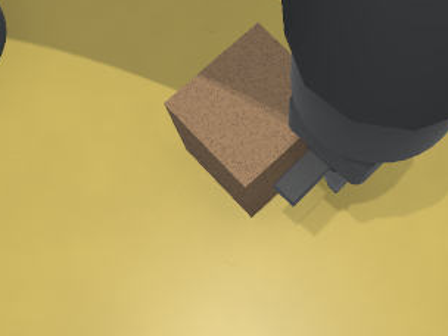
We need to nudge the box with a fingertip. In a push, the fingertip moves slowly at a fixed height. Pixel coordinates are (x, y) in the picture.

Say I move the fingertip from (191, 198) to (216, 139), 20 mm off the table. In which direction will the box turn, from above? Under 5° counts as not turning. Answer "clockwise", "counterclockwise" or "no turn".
clockwise
